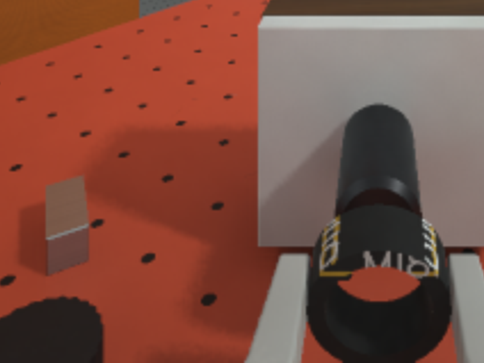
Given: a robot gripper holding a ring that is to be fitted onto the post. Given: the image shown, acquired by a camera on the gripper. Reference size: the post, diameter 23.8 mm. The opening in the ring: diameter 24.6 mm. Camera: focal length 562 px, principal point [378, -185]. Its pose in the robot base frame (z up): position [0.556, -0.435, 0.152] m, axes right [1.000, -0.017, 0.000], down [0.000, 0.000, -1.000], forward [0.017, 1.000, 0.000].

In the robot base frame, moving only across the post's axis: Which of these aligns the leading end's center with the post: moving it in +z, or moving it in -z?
+z

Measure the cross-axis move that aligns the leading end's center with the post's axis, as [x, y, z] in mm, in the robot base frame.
[-0.2, 0.0, 1.0]

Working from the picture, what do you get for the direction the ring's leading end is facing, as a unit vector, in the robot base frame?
[0.02, 0.98, 0.18]

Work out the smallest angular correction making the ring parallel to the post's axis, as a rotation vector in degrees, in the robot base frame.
[-11, 0, 0]

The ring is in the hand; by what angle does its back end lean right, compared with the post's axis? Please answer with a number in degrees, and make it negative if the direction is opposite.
0

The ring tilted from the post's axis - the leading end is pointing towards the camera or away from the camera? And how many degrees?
11° towards

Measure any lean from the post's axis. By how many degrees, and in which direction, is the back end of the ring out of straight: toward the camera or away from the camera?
11°, away from the camera

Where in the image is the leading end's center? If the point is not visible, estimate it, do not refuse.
[378, 260]

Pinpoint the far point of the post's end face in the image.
[378, 262]

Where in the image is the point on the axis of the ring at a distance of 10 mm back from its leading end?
[378, 302]

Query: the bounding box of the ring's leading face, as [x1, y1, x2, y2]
[312, 204, 445, 314]

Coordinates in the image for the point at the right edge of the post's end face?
[415, 225]

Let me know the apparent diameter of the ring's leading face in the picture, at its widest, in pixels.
133

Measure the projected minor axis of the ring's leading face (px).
111

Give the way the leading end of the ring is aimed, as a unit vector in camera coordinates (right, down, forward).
[0.00, -0.18, 0.98]

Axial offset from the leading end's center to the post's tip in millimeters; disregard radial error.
10.7 mm

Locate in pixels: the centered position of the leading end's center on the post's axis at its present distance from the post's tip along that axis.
[378, 256]
